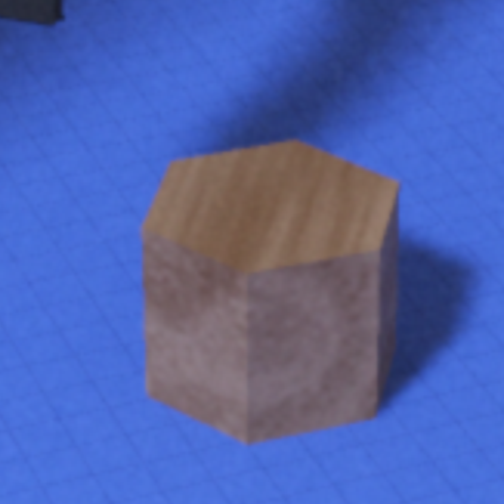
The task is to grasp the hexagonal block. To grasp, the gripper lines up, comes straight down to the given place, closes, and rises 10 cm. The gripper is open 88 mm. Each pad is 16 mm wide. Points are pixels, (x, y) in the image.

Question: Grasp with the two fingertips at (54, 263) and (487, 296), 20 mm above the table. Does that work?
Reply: Yes.
